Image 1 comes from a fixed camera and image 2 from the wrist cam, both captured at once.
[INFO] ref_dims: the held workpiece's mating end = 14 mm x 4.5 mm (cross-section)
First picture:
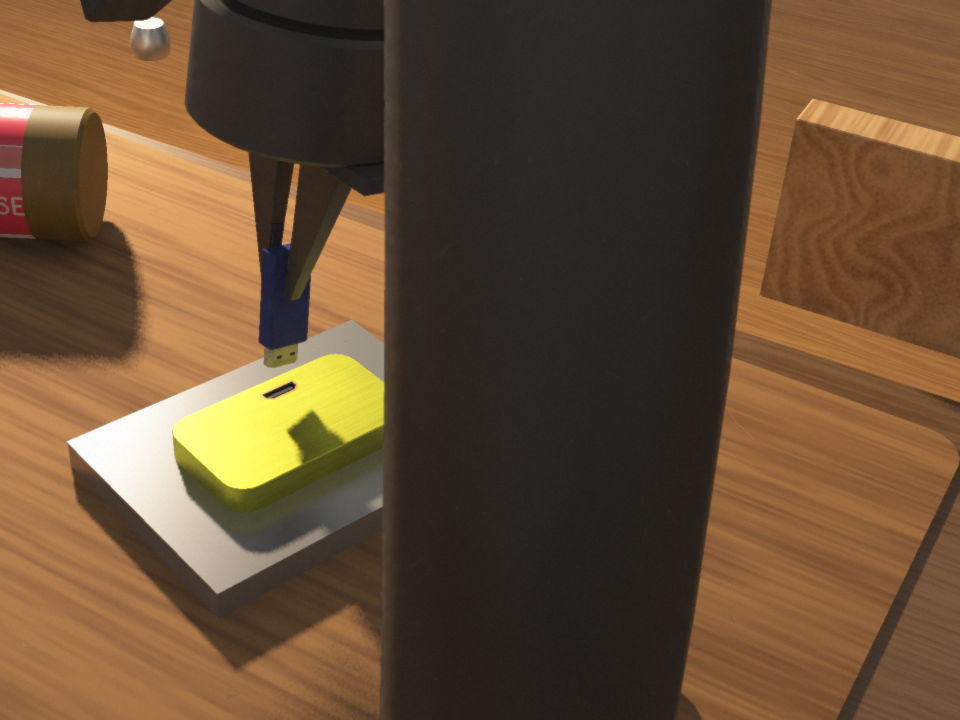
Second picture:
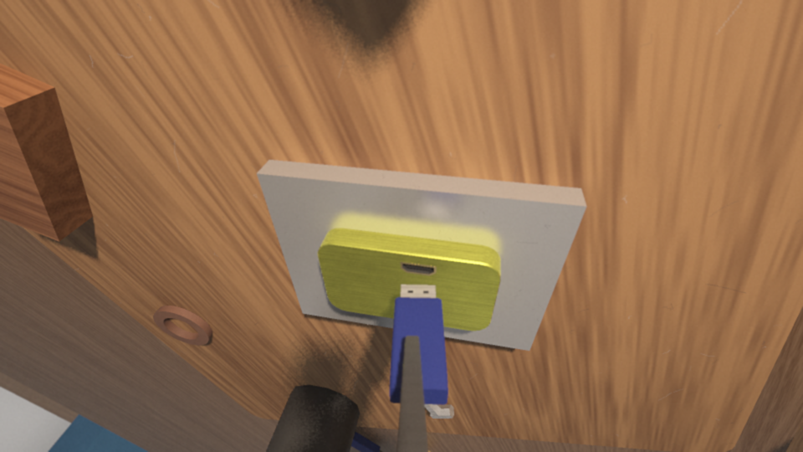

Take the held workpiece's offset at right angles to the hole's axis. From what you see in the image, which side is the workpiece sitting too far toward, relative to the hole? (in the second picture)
The right
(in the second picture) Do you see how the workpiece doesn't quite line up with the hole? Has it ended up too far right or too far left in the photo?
It's ended up too far right.
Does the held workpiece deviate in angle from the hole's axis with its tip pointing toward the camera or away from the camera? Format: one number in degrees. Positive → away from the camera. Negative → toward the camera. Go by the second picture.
8
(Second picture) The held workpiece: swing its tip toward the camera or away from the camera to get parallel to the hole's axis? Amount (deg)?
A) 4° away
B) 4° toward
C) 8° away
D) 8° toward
D
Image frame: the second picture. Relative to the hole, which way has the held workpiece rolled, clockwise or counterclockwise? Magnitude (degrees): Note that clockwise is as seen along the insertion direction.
0°
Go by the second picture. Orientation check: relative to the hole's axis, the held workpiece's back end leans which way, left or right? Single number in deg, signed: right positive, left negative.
9
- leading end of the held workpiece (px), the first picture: (281,363)
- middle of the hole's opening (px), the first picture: (280,391)
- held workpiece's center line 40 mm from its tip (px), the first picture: (286,267)
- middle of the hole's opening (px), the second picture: (418,269)
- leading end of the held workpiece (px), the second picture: (418,288)
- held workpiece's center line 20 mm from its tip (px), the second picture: (418,326)
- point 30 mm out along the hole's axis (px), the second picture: (405,326)
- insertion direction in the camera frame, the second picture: [0.20, -0.64, 0.74]
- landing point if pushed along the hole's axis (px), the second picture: (422,267)
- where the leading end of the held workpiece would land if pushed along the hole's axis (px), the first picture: (282,387)
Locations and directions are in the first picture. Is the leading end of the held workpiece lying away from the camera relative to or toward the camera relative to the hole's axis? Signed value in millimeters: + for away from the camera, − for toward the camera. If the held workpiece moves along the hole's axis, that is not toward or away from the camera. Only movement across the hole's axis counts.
2.1
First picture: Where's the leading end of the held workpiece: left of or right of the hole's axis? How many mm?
right, 0.9 mm
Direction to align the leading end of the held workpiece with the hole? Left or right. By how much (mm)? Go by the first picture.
left, 0.9 mm
